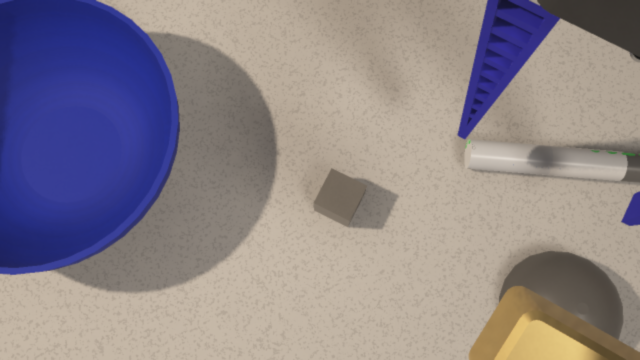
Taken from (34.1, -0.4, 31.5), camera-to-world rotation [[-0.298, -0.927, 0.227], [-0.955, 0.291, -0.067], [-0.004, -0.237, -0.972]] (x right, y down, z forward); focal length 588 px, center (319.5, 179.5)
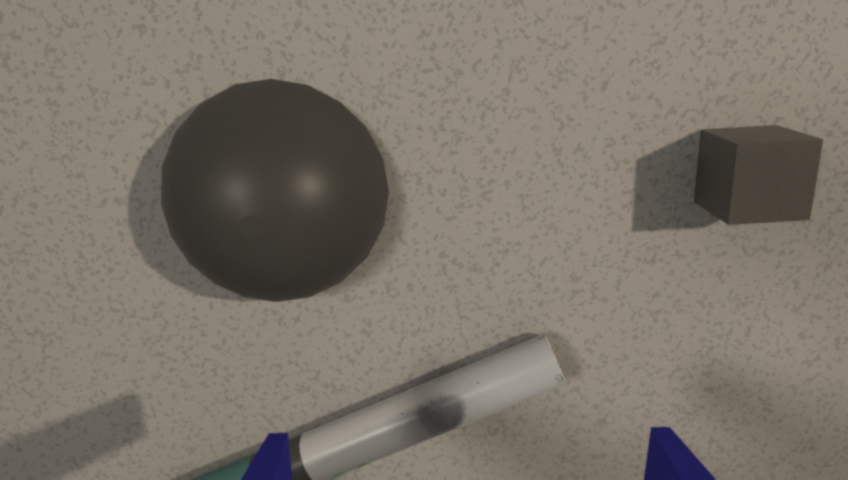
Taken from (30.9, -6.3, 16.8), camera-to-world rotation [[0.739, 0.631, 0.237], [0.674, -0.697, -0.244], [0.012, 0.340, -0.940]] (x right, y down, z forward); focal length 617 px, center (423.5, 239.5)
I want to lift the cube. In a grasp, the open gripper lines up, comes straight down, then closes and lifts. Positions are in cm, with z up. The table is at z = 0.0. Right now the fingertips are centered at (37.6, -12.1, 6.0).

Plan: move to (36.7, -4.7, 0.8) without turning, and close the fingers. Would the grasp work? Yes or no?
No

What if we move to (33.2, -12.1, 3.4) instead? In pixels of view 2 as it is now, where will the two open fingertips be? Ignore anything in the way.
(164, 283) and (486, 279)

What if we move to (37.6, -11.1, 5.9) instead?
(321, 429) and (682, 424)
